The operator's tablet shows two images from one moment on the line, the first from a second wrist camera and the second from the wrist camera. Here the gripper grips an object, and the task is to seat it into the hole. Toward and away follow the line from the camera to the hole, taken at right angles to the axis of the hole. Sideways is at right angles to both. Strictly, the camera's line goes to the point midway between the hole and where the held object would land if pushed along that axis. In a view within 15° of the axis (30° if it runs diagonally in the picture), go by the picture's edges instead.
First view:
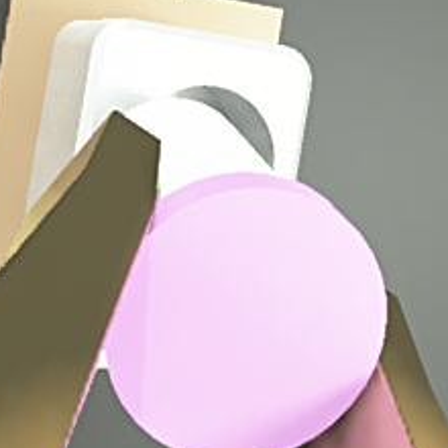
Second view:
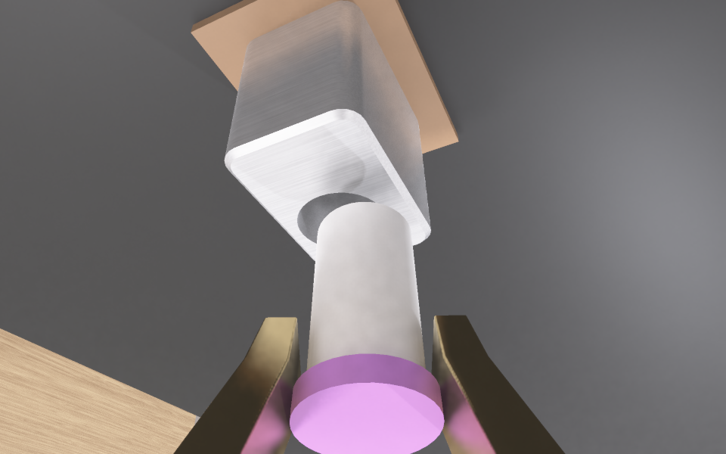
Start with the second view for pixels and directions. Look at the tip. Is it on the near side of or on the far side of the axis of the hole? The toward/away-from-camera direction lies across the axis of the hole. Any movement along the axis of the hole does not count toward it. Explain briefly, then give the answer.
The second view: tip at (364, 235), hole at (341, 222)
The first view: tip at (168, 176), hole at (204, 160)
Let g be the gap along the axis, d the offset away from the second view's camera, and s the offset to the right in the second view
s ≈ 7.0 mm
In the second view it looks 3.9 mm out along the axis: 0.78 g + 0.63 d - 0.02 s = 3.9
In the first view it looks 5.1 mm across the axis (down is positive): -0.99 d - 0.17 s = 5.1
Solving: g = 10.3 mm, d = -6.4 mm
Final answer: near side
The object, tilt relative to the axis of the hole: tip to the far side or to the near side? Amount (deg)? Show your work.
Tip at (364, 235)
50 mm back along its center line: (366, 382)
If it were straight, that would be at (368, 398)
The difference has a component of 13.7 px to the near side
At about 1.63 px/mm, that's 13.7 / 1.63 = 8.4 mm
Its rear end leans asin(8.4 / 50) = 10° that way, so its tip points to the far side
Final answer: 10 degrees to the far side
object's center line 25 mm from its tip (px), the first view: (194, 224)
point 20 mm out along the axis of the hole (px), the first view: (237, 175)
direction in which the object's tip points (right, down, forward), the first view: [-0.20, -0.15, 0.97]
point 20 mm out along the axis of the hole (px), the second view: (341, 274)
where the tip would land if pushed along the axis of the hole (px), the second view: (363, 209)
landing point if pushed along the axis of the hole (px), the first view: (155, 168)
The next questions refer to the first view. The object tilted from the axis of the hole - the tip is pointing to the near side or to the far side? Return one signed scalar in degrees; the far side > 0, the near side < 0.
1
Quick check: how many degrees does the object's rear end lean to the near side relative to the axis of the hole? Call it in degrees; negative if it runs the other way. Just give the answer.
1
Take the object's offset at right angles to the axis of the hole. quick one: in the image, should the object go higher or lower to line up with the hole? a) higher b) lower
a
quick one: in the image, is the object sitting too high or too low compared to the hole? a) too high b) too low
b
